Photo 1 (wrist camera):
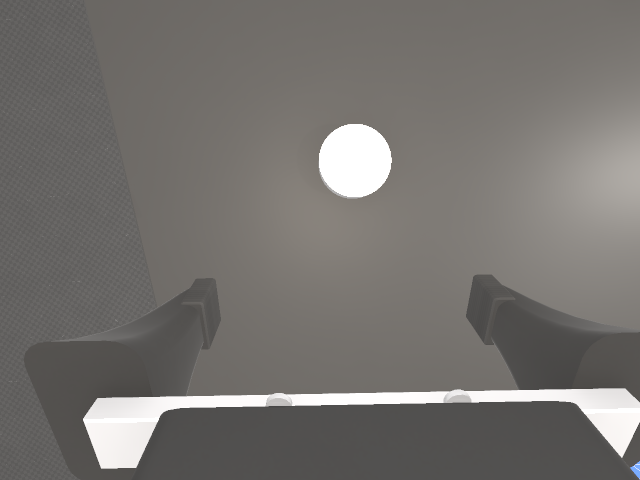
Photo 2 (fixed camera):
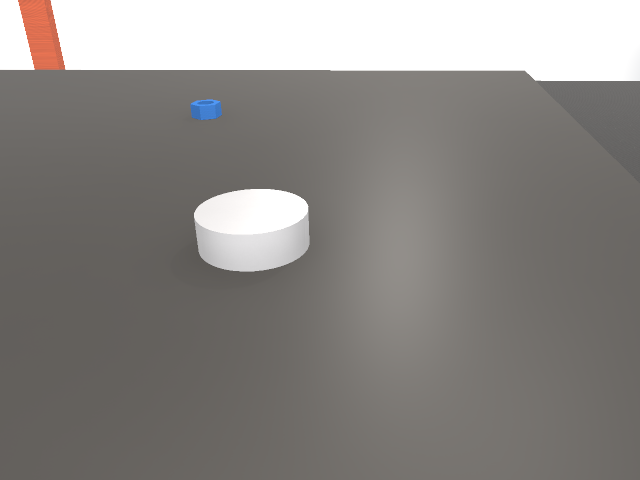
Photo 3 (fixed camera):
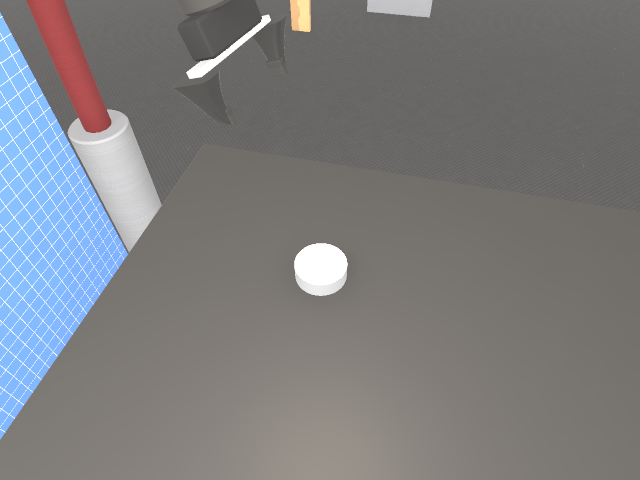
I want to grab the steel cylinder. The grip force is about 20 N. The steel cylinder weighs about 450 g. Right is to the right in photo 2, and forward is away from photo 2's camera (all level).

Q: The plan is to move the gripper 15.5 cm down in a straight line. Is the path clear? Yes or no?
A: Yes
